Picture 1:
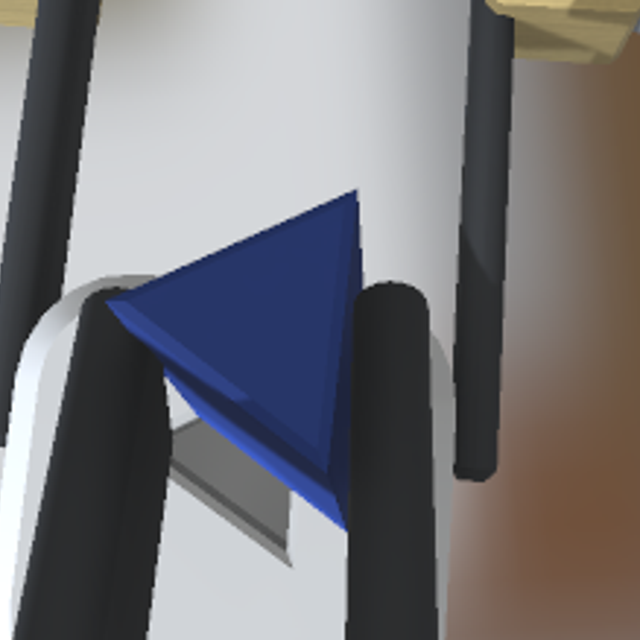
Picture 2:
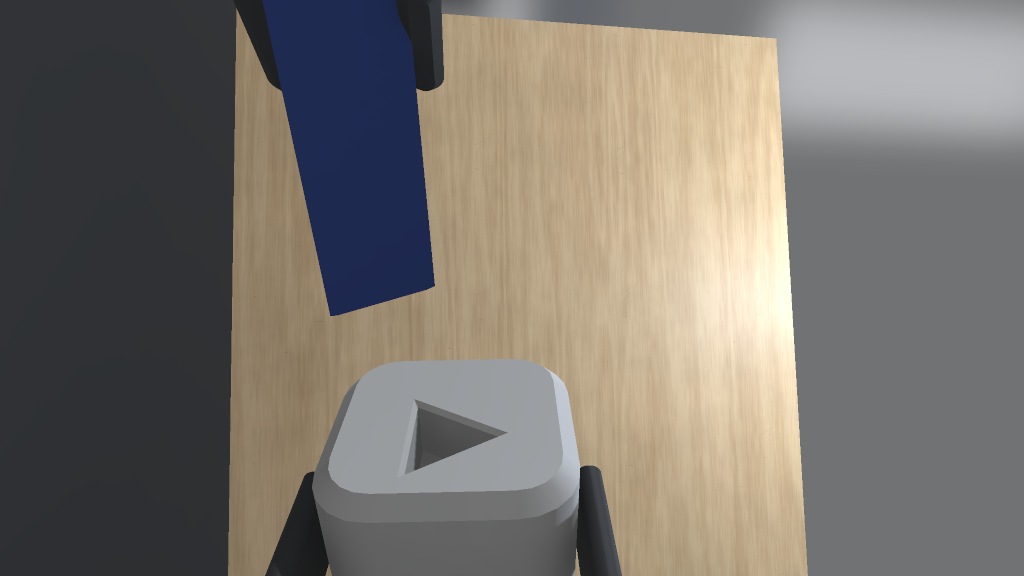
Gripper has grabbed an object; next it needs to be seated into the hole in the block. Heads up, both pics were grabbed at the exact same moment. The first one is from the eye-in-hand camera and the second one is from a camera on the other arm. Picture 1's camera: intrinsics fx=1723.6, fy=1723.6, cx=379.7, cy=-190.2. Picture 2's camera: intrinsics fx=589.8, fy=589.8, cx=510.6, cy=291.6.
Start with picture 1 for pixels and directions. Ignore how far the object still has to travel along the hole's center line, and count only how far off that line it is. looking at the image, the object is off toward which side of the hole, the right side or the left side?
the right side
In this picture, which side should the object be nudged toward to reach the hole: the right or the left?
It should be nudged toward the left.
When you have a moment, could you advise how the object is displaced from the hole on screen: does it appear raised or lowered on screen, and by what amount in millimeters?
Raised, 1.8 mm
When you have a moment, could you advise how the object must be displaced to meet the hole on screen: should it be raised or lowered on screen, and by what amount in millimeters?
Lowered, 1.8 mm
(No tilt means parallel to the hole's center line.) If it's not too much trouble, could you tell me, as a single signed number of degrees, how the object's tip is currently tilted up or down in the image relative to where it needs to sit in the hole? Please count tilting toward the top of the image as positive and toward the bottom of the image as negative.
-6.1°
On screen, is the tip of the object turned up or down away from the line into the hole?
down
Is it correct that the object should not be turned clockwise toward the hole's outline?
Yes
